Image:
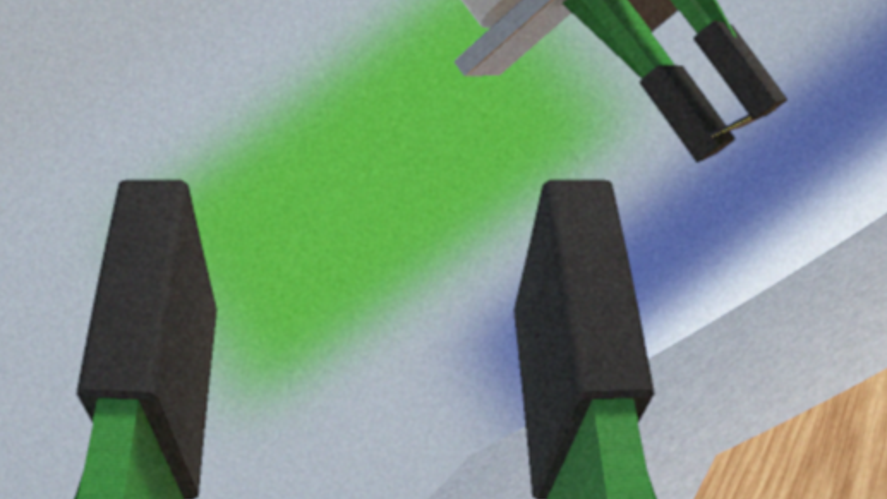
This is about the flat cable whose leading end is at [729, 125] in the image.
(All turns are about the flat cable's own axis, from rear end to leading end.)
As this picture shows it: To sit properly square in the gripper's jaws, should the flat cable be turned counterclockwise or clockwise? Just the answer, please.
Counterclockwise

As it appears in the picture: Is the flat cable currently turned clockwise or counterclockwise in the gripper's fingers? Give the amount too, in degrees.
Clockwise, 10°

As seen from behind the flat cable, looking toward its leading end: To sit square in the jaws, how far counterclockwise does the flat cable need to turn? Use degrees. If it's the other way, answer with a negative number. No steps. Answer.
-10
